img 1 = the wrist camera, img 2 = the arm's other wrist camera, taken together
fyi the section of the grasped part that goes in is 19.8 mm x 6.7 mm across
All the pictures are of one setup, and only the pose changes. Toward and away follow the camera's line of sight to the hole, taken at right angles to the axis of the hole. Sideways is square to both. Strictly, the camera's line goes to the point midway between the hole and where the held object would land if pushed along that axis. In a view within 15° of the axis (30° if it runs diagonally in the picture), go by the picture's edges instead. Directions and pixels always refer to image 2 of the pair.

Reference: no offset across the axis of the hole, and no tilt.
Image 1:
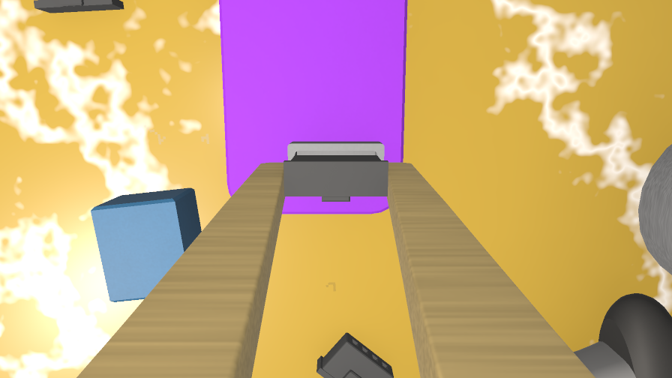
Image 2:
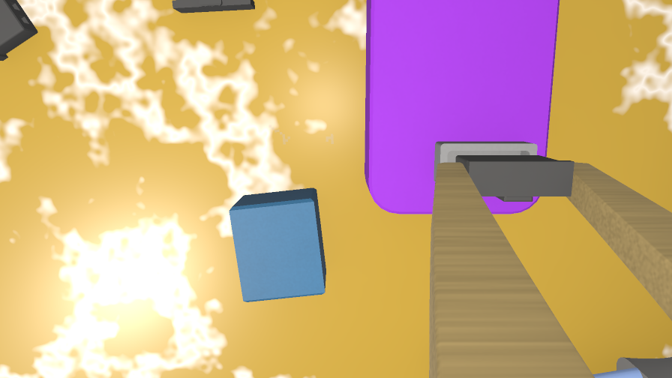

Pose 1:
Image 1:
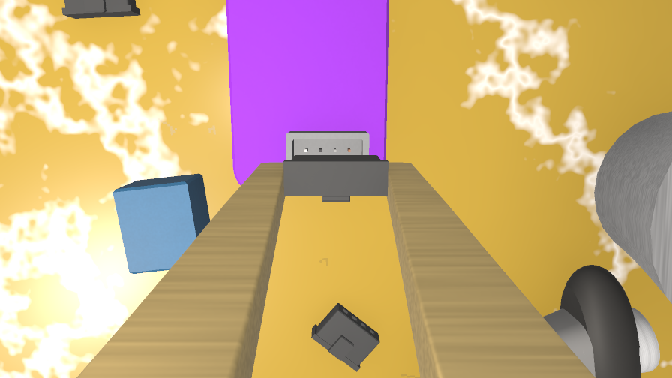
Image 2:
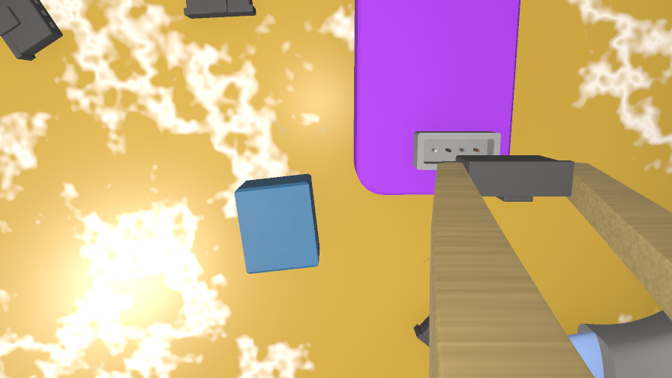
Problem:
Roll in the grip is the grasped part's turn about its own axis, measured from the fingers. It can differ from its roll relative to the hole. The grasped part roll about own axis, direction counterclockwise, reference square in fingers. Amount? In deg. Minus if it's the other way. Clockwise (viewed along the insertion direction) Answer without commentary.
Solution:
0

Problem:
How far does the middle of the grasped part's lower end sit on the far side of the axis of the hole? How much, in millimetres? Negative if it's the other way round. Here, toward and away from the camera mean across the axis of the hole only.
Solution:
2.4

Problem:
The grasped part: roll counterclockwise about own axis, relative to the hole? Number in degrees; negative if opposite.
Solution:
0
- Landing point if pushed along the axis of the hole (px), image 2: (465, 156)
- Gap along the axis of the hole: 25.7 mm

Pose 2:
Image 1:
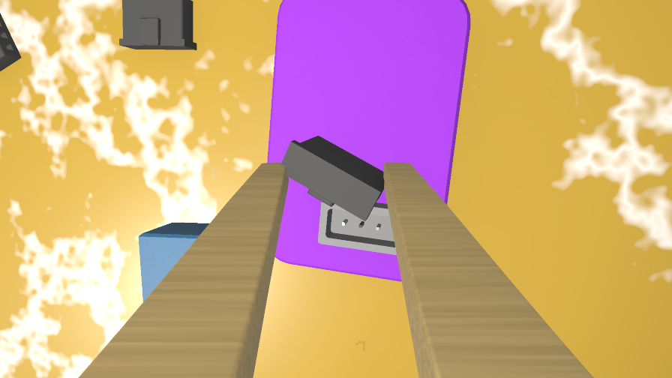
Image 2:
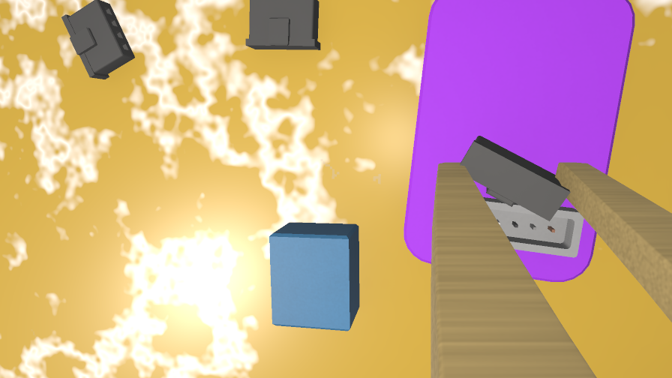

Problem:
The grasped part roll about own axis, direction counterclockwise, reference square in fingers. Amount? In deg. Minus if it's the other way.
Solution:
-26

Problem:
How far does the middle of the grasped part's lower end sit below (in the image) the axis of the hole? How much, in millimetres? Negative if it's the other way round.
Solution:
-14.7

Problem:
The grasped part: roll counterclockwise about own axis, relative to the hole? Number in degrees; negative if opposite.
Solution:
-22
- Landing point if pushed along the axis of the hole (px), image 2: (508, 166)
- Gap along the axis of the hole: 1.0 mm

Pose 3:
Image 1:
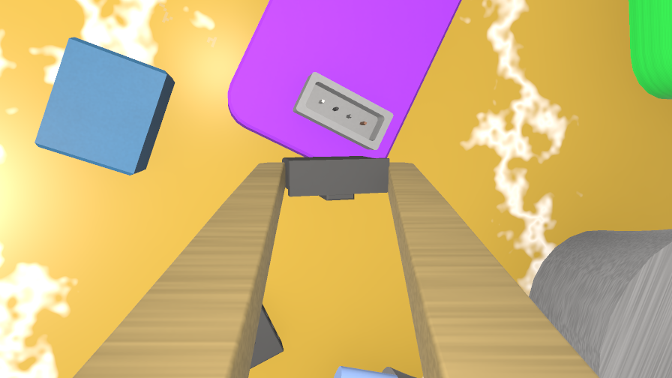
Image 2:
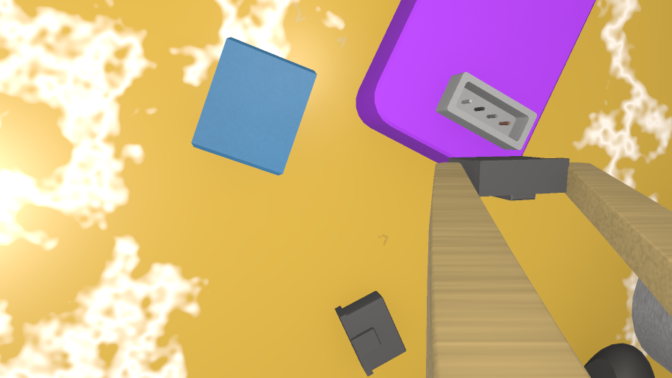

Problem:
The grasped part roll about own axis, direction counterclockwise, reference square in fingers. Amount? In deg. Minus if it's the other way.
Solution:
0

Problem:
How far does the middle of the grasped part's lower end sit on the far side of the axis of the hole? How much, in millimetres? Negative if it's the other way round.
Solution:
-7.7

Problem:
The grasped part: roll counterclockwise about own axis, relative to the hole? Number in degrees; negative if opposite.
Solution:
27
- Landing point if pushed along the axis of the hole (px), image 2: (463, 168)
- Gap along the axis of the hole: 10.4 mm

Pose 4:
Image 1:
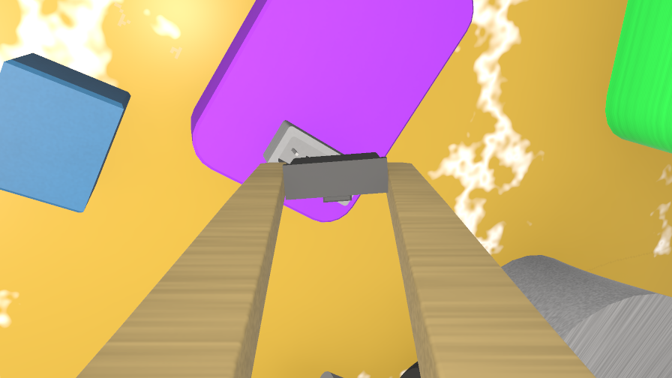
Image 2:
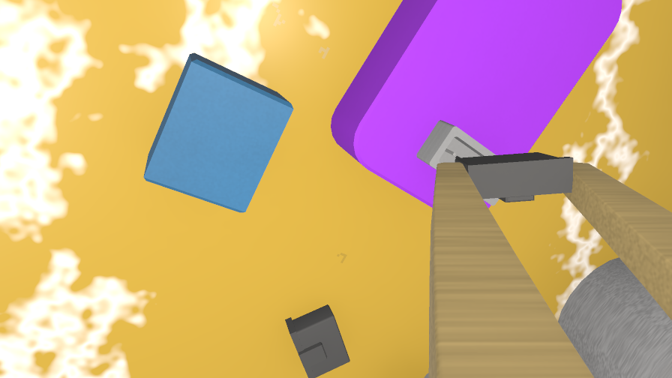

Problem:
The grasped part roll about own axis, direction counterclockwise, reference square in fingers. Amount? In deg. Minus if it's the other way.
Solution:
4

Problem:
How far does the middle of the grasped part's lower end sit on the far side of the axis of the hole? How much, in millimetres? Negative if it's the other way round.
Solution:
1.8

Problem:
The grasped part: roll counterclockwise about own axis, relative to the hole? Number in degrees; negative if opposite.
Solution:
37
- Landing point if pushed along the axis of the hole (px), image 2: (484, 163)
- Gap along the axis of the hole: 4.8 mm
